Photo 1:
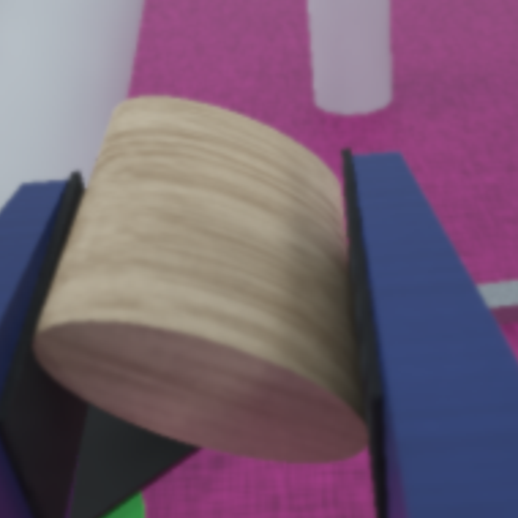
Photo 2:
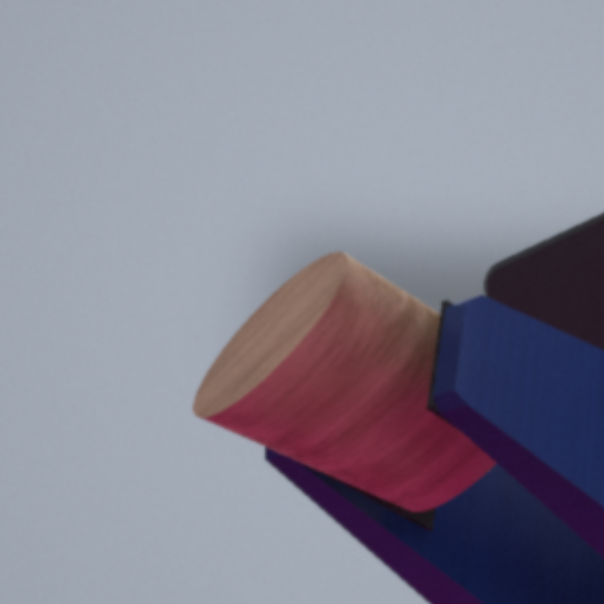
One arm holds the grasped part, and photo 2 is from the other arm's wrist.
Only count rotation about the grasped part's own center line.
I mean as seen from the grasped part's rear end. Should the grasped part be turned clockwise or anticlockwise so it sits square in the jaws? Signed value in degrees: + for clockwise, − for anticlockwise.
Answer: -29.8
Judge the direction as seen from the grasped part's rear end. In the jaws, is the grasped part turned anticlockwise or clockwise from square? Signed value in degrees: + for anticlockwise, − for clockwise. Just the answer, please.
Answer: -29.8
